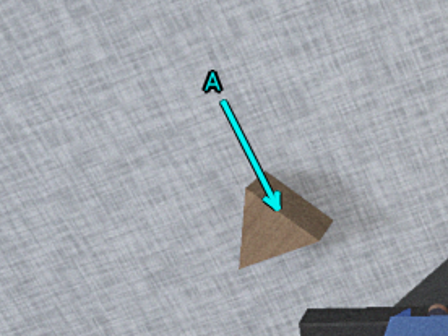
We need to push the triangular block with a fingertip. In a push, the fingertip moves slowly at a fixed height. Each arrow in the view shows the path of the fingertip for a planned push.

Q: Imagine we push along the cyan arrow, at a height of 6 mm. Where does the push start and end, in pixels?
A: From (223, 102) to (277, 207)

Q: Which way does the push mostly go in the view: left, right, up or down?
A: down

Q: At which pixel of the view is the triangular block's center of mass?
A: (277, 222)

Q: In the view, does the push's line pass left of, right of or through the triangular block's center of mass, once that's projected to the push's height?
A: Through it

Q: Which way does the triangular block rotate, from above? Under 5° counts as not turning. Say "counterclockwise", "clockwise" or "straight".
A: straight
